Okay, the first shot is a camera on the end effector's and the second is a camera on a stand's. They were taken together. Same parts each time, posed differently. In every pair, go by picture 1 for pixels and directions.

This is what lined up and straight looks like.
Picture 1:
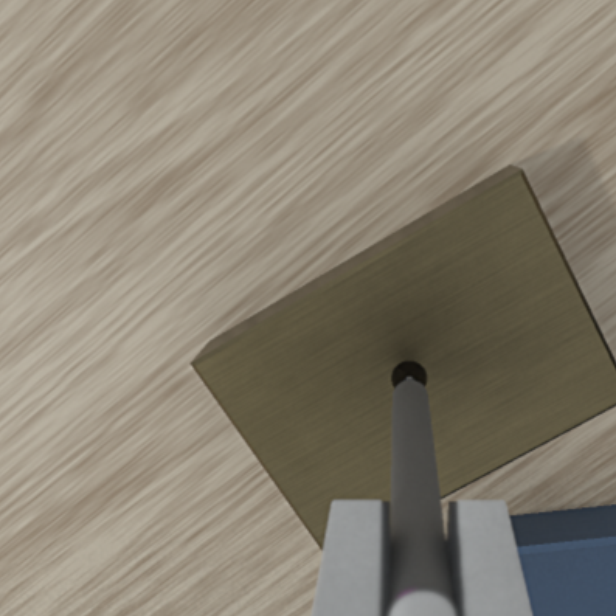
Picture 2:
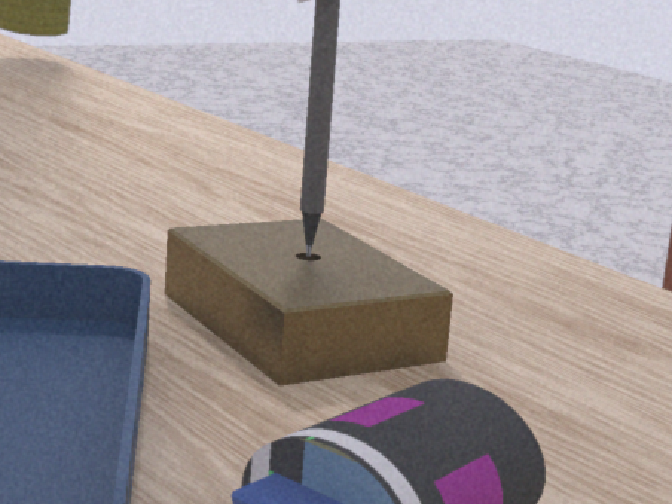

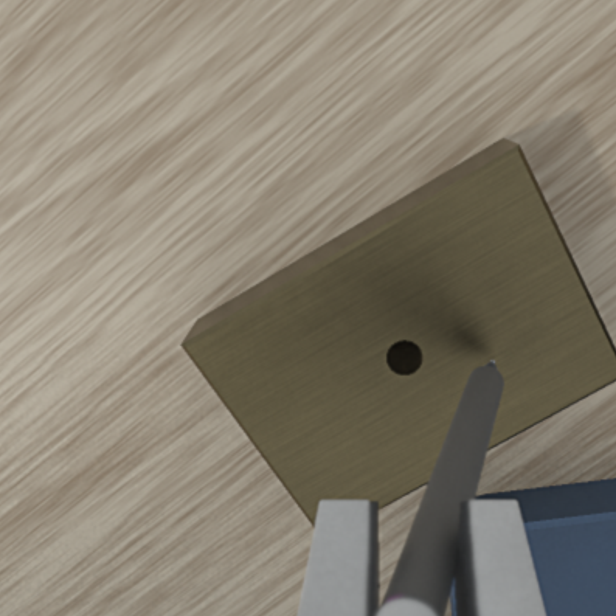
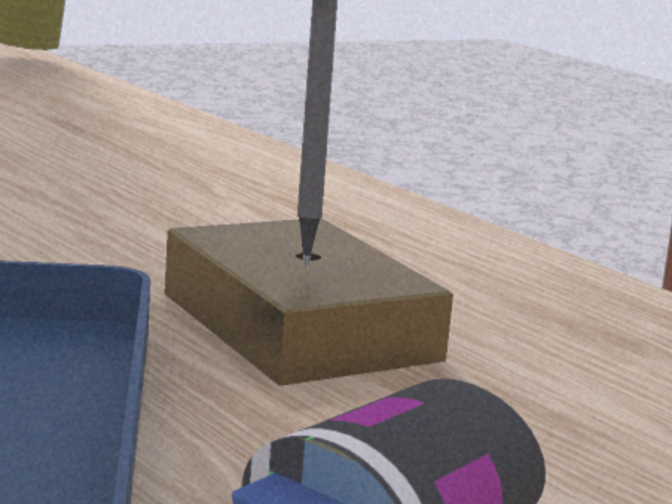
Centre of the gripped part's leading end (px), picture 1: (492, 361)
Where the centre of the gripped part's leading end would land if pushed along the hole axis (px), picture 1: (491, 358)
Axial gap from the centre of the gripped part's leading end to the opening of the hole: 3 mm

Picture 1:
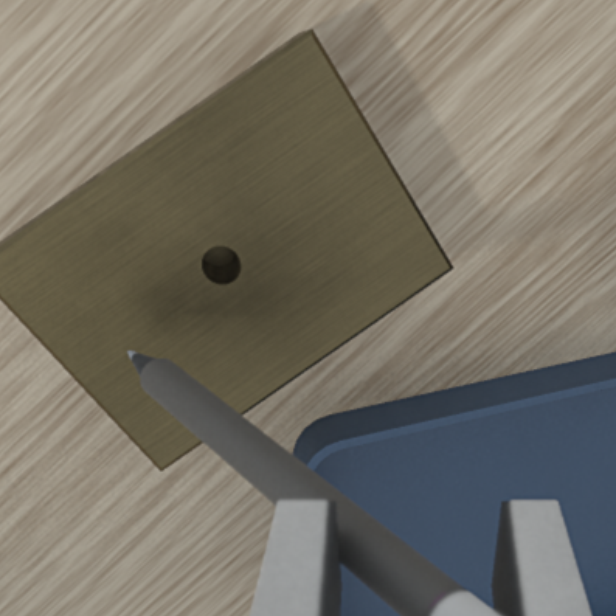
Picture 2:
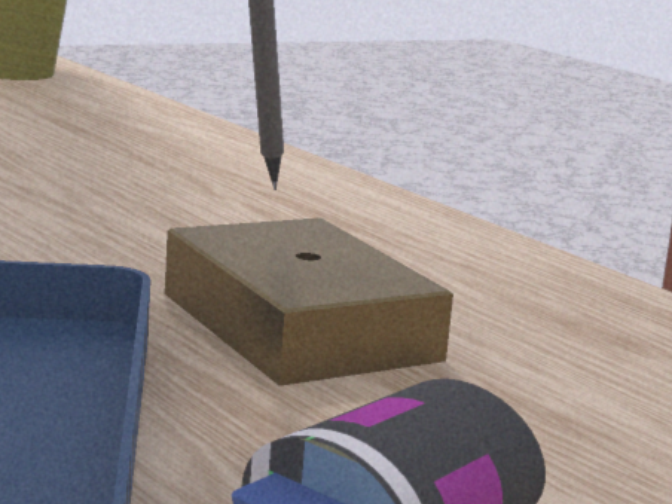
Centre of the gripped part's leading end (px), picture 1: (129, 352)
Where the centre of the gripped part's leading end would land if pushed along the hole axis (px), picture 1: (133, 331)
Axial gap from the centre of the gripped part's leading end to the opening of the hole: 17 mm

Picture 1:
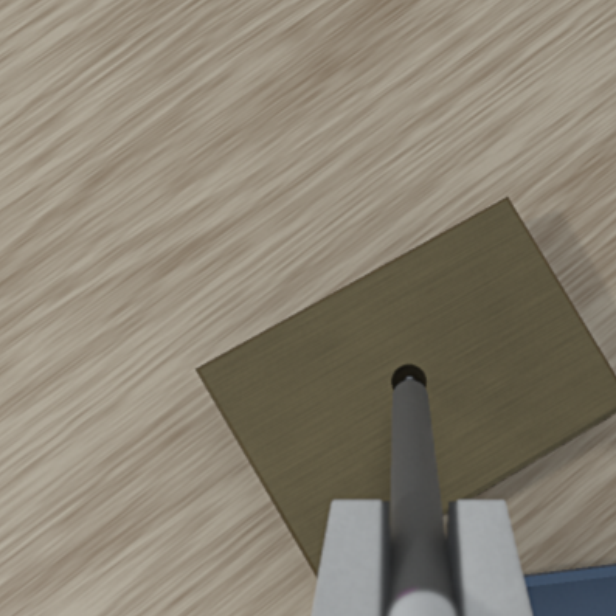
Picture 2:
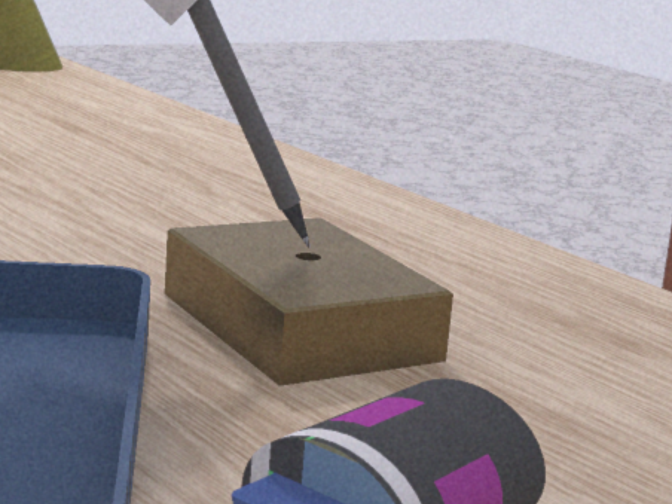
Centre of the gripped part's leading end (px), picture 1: (409, 378)
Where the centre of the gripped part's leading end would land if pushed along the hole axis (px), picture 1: (409, 381)
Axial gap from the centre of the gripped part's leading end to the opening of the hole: 3 mm
